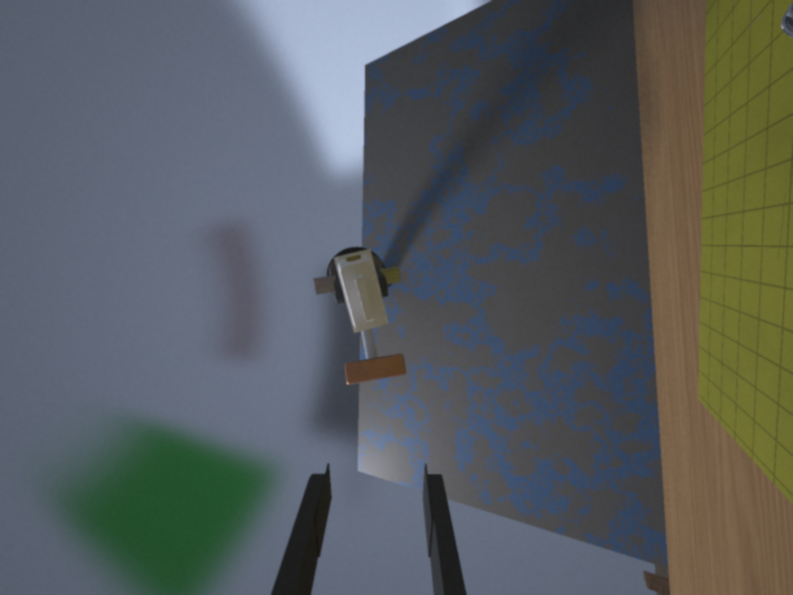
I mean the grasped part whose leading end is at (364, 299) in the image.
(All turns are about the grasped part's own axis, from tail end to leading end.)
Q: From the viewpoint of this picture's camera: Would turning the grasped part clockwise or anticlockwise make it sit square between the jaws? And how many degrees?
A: clockwise, 5.9°

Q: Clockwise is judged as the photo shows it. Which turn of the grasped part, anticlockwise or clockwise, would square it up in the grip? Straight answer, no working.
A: clockwise
